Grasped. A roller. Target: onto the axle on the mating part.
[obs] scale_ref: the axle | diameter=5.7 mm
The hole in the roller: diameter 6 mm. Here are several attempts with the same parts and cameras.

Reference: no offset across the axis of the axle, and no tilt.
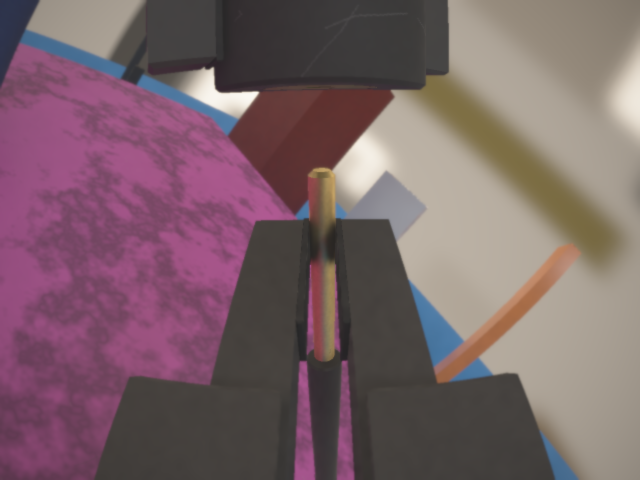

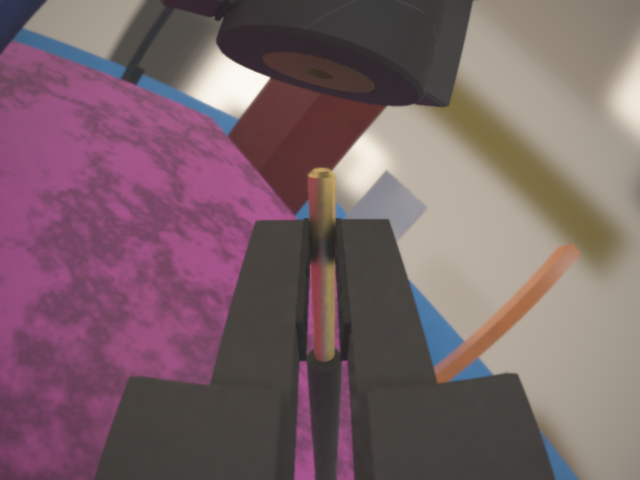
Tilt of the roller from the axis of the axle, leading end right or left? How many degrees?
17 deg left
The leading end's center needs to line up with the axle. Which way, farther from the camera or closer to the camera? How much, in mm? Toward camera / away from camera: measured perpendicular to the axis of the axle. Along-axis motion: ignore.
1 mm farther
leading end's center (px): [318, 73]

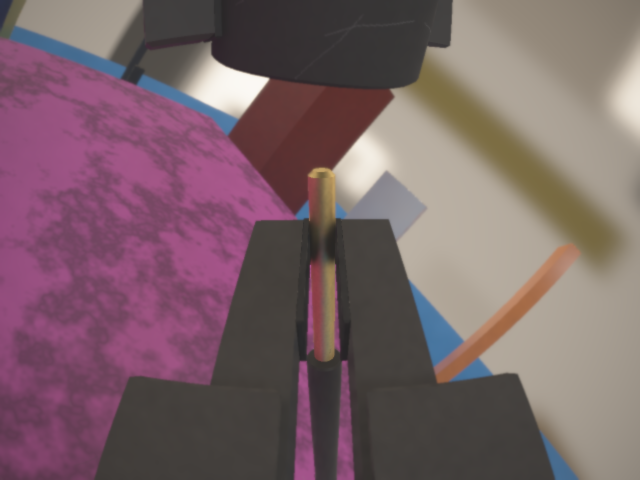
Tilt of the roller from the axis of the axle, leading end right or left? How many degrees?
8 deg left
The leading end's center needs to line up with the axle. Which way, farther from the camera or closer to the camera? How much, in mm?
1 mm closer
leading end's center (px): [315, 57]

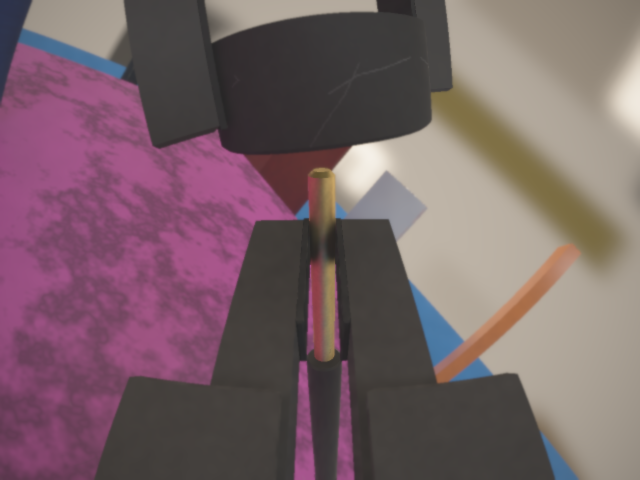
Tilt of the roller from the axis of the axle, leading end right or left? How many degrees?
7 deg right
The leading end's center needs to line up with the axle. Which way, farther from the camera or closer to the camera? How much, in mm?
2 mm farther
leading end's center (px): [325, 127]

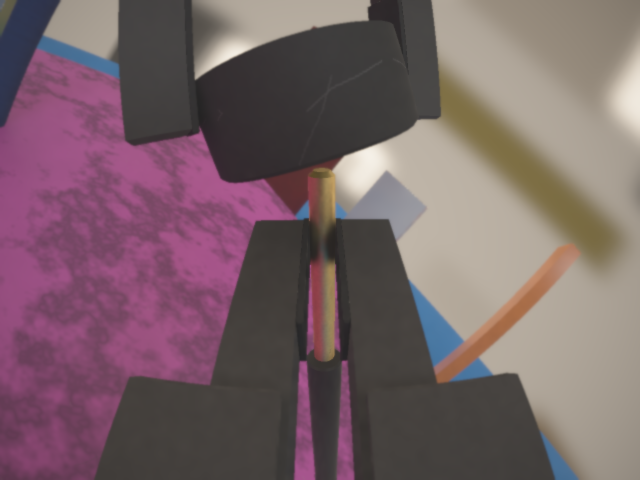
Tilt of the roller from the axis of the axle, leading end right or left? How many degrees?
16 deg right
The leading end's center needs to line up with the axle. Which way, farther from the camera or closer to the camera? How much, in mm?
1 mm farther
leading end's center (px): [318, 144]

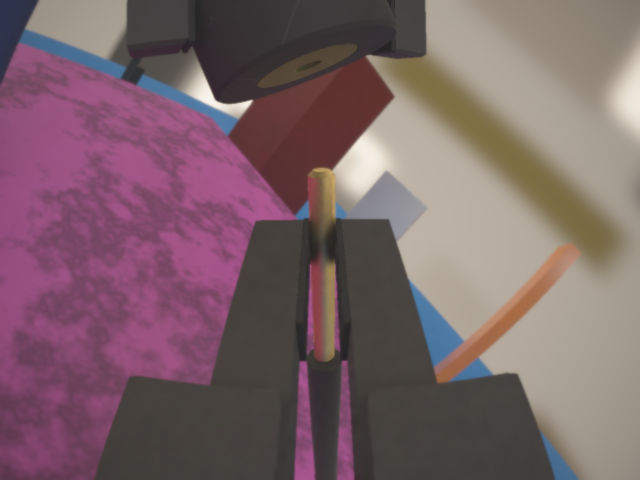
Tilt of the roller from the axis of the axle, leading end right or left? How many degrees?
21 deg right
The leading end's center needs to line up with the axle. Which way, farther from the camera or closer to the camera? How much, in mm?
4 mm closer
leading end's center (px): [308, 66]

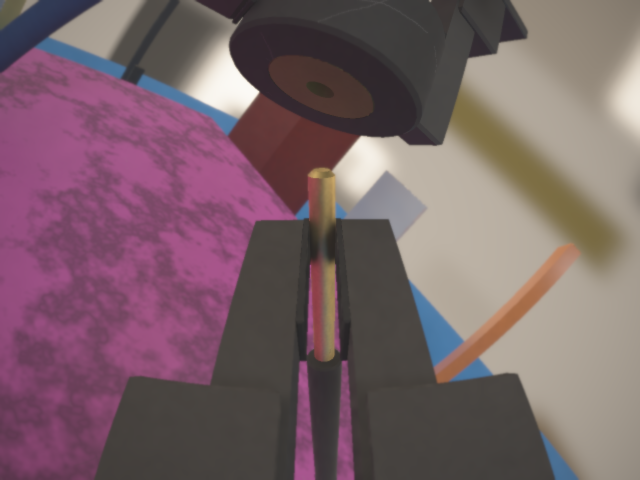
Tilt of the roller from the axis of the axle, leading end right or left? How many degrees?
23 deg left
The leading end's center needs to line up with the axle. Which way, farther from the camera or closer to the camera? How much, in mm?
0 mm
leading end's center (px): [320, 89]

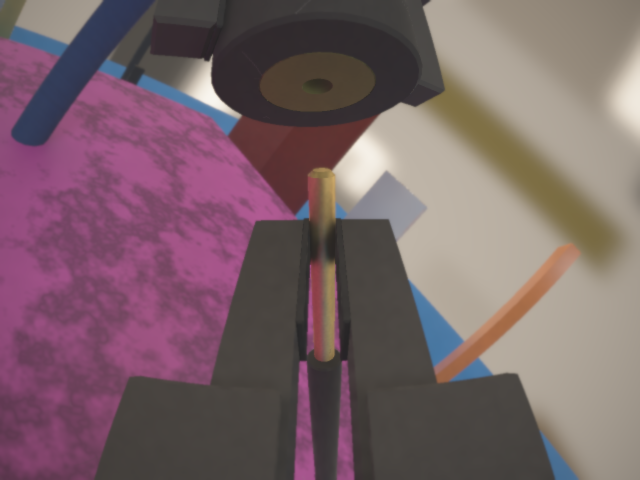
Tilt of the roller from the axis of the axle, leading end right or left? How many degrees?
2 deg right
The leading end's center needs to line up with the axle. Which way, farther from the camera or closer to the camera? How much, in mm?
1 mm farther
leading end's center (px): [317, 86]
